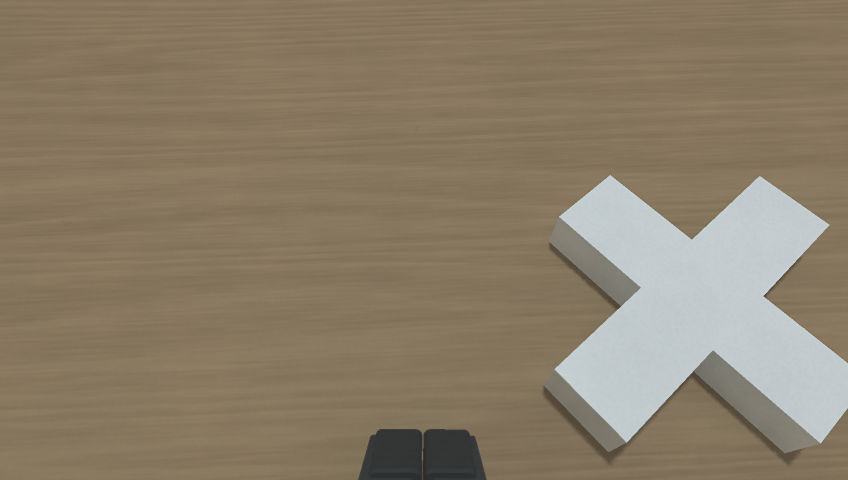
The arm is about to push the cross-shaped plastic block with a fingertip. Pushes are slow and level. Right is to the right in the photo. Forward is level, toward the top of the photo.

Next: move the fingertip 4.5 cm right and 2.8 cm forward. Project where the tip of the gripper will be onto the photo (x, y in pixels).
[618, 350]

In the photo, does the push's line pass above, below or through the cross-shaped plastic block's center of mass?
Through it

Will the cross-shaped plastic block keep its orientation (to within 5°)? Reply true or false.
true
